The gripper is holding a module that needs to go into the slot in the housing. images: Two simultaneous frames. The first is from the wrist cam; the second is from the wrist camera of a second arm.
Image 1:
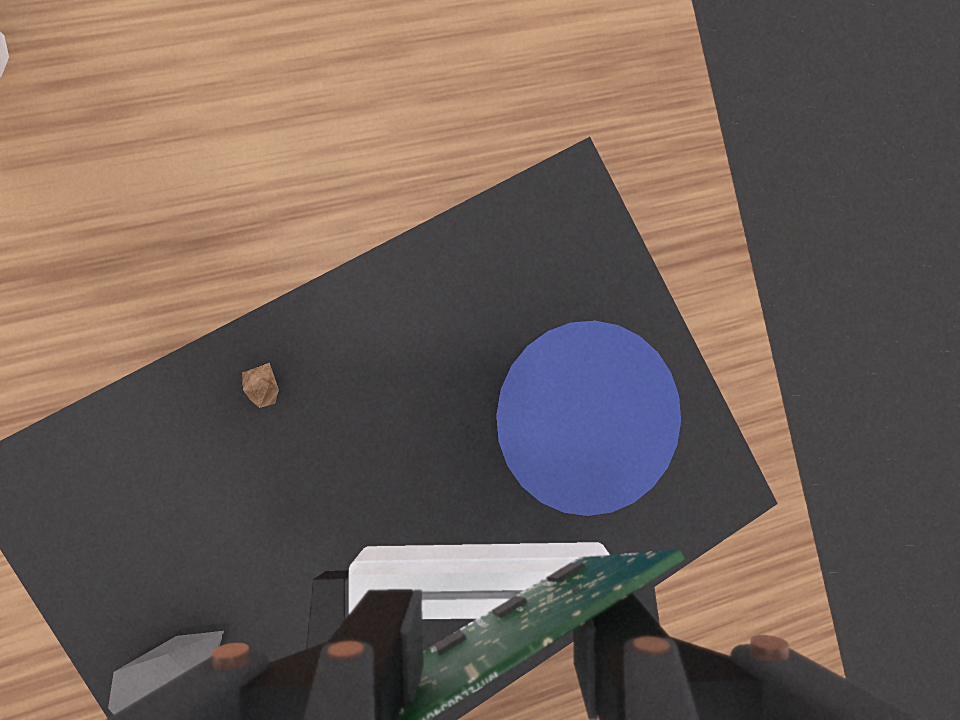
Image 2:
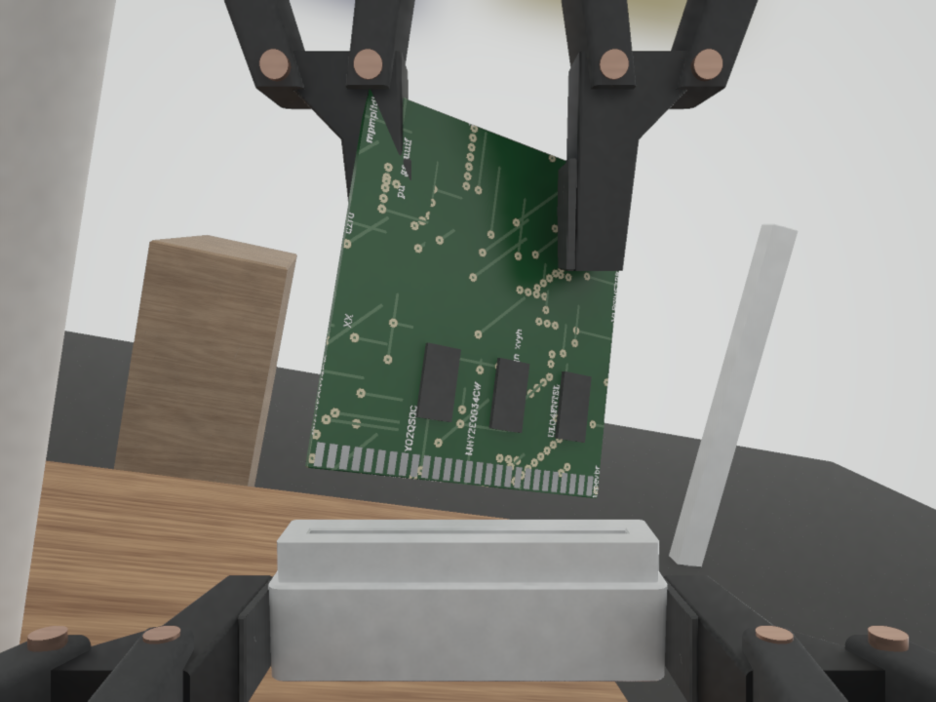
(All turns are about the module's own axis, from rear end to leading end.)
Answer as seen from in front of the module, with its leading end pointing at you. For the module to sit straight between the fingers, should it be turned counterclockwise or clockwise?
Counterclockwise
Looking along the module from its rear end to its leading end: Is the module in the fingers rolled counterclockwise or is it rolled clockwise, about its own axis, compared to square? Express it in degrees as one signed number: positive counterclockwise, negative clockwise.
28
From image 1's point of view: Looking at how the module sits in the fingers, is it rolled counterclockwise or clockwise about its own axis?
Counterclockwise
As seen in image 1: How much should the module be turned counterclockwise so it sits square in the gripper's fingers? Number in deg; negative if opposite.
-28
